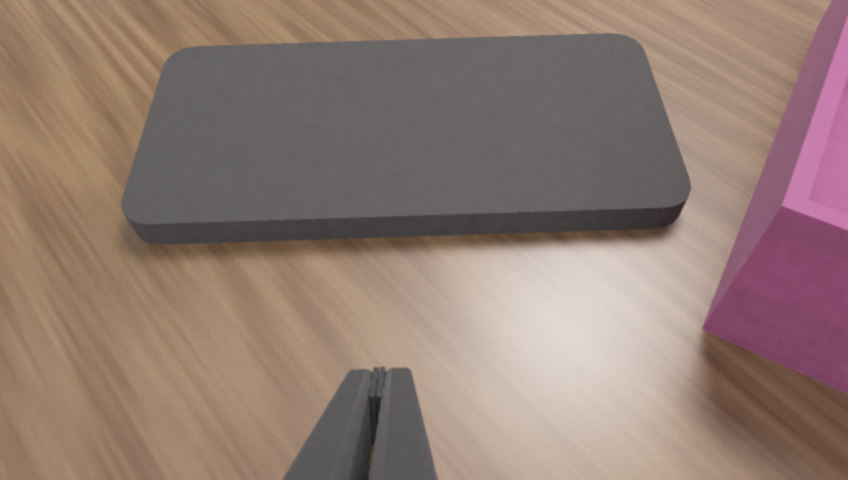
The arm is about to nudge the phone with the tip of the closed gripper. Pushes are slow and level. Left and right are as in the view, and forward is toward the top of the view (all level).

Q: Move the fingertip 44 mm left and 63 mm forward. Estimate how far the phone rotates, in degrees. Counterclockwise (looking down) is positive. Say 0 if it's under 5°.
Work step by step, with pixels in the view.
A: The push goes from (380, 389) to (236, 185).
In the view, it goes mostly up.
The center of mass is at (405, 129).
The push's line passes left of the center of mass.
Pushing up, left of the center of mass, turns it clockwise.
Answer: -14
